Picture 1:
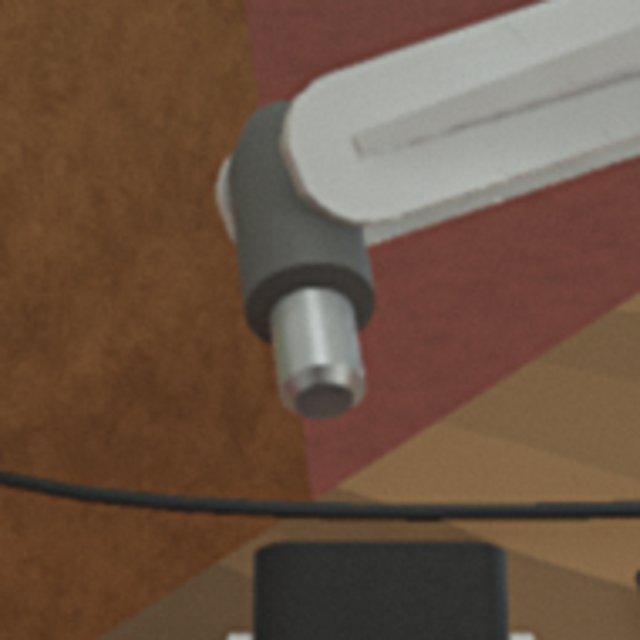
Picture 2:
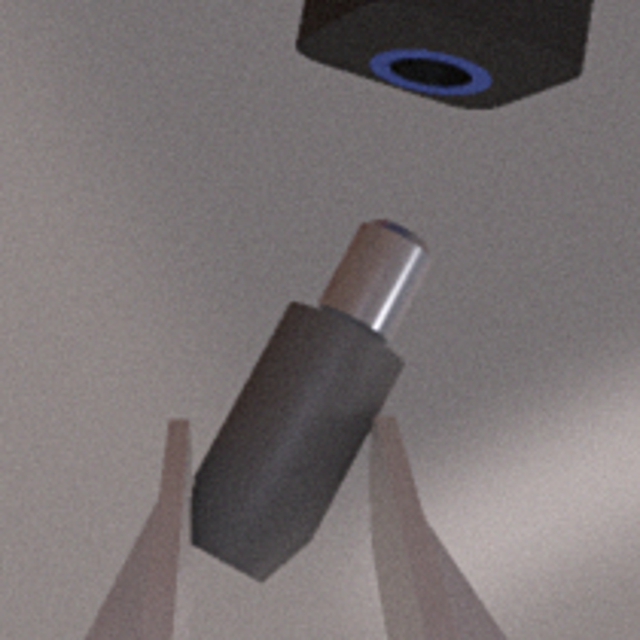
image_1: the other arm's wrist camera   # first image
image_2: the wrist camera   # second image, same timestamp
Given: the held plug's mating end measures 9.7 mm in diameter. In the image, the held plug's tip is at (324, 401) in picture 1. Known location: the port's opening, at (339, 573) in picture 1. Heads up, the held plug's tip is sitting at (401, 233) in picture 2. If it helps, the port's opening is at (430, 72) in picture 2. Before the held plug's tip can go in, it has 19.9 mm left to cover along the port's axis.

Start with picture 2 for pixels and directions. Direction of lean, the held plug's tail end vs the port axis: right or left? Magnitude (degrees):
18° left

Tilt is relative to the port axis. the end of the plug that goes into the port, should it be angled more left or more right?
left

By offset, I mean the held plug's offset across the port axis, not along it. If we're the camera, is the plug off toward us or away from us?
away from us

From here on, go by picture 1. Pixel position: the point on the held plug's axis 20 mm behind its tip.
(304, 270)

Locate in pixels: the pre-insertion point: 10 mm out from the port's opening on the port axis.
(339, 486)

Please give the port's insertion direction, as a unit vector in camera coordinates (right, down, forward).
[0.00, 0.94, -0.33]

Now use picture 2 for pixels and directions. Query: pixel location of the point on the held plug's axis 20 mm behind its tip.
(322, 379)

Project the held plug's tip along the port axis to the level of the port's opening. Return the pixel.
(428, 77)

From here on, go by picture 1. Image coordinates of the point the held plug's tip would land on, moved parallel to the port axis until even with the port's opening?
(323, 571)
